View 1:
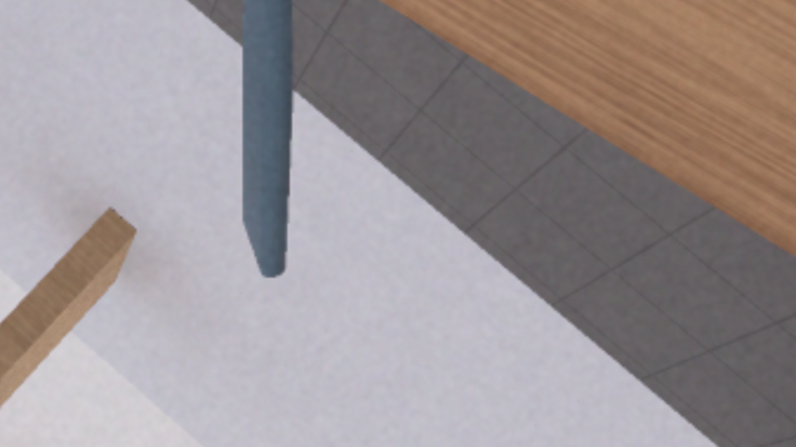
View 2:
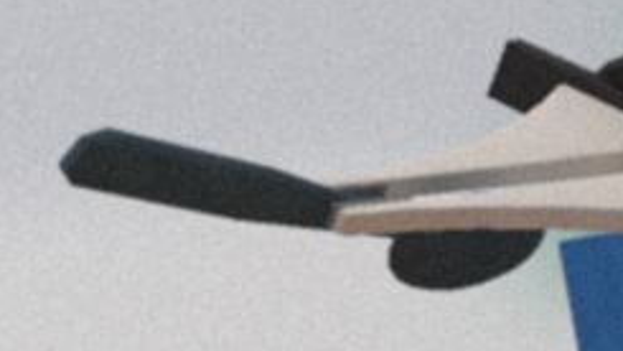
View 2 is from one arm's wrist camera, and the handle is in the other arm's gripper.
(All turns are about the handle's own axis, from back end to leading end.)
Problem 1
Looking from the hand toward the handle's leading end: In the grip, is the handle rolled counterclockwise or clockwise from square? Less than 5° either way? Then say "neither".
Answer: Counterclockwise
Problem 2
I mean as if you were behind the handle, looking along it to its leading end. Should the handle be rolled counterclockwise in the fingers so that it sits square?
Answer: No
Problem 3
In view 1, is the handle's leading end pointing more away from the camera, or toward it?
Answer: Away
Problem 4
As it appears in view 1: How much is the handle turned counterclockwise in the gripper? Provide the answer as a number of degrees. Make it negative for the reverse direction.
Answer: +17.3
